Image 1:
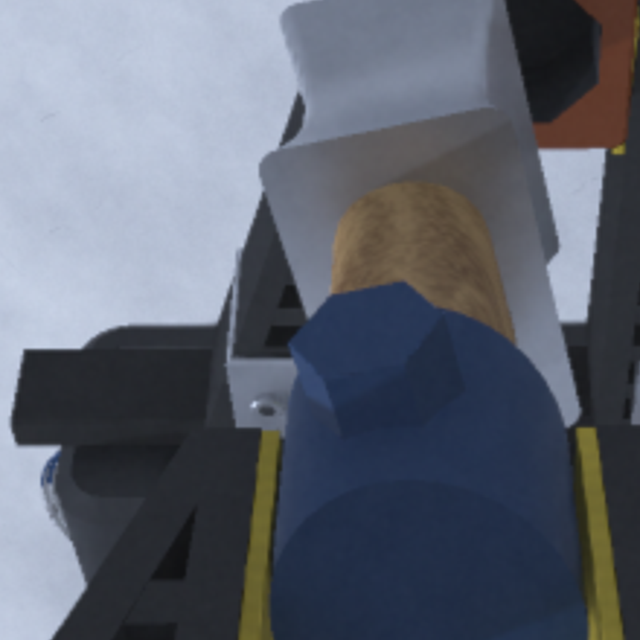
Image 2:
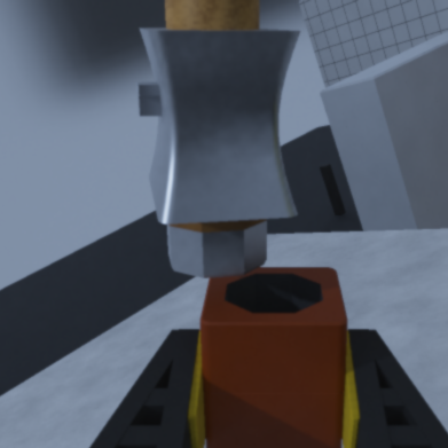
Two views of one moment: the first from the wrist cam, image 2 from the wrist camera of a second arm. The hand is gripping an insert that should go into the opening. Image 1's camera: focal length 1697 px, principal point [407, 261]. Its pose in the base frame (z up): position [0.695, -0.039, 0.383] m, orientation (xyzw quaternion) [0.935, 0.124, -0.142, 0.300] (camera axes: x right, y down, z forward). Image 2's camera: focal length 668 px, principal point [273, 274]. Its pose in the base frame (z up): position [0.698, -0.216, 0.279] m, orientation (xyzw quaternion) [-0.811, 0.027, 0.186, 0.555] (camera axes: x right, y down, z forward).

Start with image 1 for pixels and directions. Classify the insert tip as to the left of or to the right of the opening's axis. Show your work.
Leading end at [425, 78], opening at [519, 55]
Gap along the axis ≈ 5.1 mm
Pushed straight in, it lands at [425, 51]
Its miss has a component of 93.8 px to the left
Scale that way ≈ 10.43 px/mm
Offset = 93.8 / 10.43 = 9.0 mm
Answer: left
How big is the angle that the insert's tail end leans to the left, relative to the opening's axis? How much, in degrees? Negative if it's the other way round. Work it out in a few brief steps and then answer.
Leading end at [425, 78]
50 mm back along its center line: [428, 427]
If it were straight, that would be at [425, 446]
The difference has a component of 4.8 px to the right
At about 14.33 px/mm, that's 4.8 / 14.33 = 0.3 mm
Its tail end leans asin(0.3 / 50) = 0° that way
Answer: 0
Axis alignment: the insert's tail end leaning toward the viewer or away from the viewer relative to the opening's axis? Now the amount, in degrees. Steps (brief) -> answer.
Leading end at [425, 78]
50 mm back along its center line: [428, 427]
If it were straight, that would be at [425, 446]
The difference has a component of 18.8 px toward the viewer
At about 10.58 px/mm, that's 18.8 / 10.58 = 1.8 mm
Its tail end leans asin(1.8 / 50) = 2° that way, so its leading end points away from the viewer
Answer: 2 deg toward
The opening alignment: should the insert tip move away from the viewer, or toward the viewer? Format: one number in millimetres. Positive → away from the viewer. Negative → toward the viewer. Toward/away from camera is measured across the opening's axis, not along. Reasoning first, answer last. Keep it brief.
Image 1: leading end at [425, 78], opening at [519, 55]
Image 2: leading end at [217, 261], opening at [273, 291]
Let g be the gap along the axis, d the offset away from image 1's camera, and s the offset to the right in image 1
s ≈ -9.0 mm
In image 1 it looks 1.3 mm out along the axis: 0.5 g + 0.86 d + 0.05 s = 1.3
In image 2 it looks 4.9 mm out along the axis: 0.91 g - 0.41 d + 0.02 s = 4.9
Solving: g = 5.2 mm, d = -1.0 mm
Answer: 1.0
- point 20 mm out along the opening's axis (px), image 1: [529, 172]
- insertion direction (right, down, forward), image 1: [0.01, -0.60, 0.80]
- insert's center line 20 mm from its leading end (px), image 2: [213, 134]
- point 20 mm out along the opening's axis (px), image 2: [273, 170]
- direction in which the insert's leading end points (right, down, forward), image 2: [-0.01, 0.93, 0.35]
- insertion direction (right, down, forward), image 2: [0.00, 0.92, 0.39]
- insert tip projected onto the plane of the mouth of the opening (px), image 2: [218, 290]
